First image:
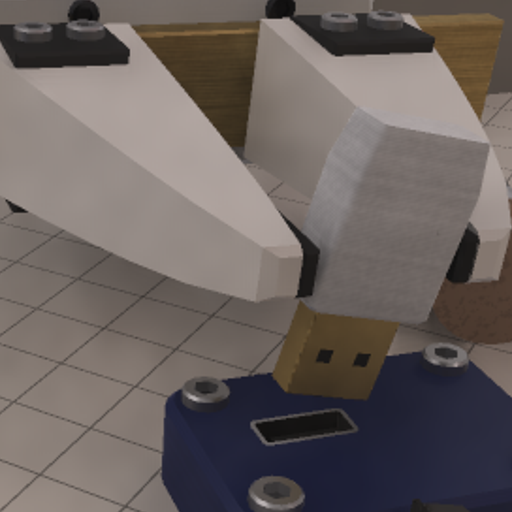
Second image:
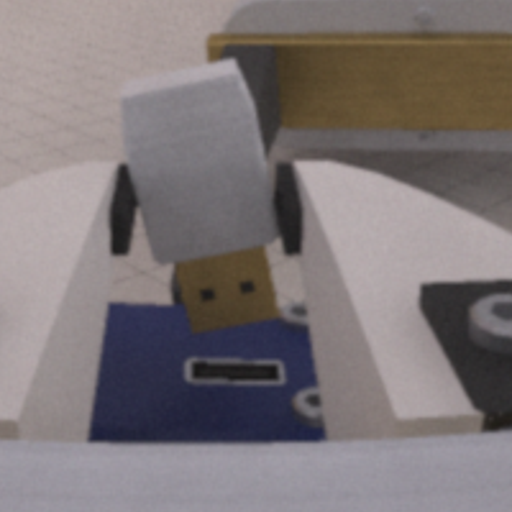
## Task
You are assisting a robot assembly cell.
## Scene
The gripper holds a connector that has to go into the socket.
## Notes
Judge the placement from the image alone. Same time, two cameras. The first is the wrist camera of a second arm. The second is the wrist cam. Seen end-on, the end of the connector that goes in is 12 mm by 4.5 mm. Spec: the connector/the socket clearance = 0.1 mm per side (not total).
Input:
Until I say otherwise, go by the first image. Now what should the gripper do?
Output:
Tilt the connector's rear end 12° left and 8° towards the camera, pivoting on its lower end. Move the connector 1.3 mm left and 1.9 mm away from the camera. Then push it straight in.
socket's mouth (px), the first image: (303, 426)
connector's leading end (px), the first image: (319, 388)
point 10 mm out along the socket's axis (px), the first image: (312, 361)
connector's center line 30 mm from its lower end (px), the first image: (408, 162)
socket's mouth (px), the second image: (235, 371)
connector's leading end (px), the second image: (235, 318)
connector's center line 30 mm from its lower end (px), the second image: (186, 112)
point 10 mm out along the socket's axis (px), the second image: (239, 308)
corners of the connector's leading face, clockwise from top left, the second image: (192, 318), (277, 302), (280, 318), (192, 335)
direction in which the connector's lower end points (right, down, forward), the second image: [0.21, 0.93, 0.29]
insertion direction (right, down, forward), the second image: [-0.04, 0.96, 0.29]
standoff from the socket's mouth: 7.2 mm
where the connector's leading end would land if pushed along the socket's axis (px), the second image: (232, 363)
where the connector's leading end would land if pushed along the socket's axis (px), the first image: (312, 435)
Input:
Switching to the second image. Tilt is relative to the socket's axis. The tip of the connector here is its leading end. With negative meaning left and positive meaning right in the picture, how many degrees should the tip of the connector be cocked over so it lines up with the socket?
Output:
-14°
